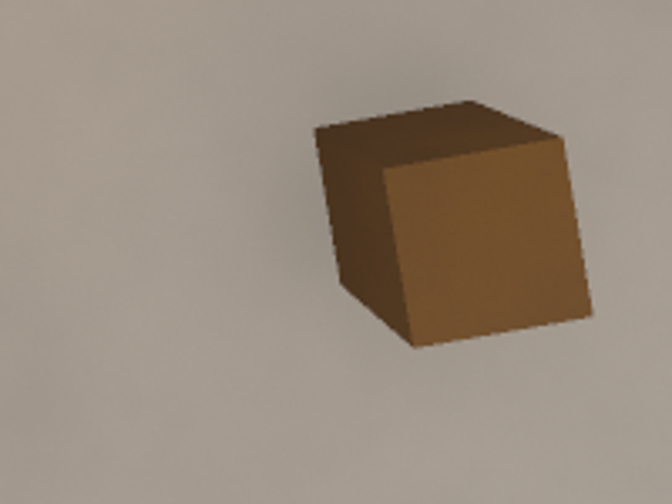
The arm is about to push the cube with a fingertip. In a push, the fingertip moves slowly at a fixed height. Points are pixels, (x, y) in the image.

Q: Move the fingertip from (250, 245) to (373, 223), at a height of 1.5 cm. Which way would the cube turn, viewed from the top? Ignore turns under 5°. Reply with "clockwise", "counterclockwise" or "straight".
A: straight
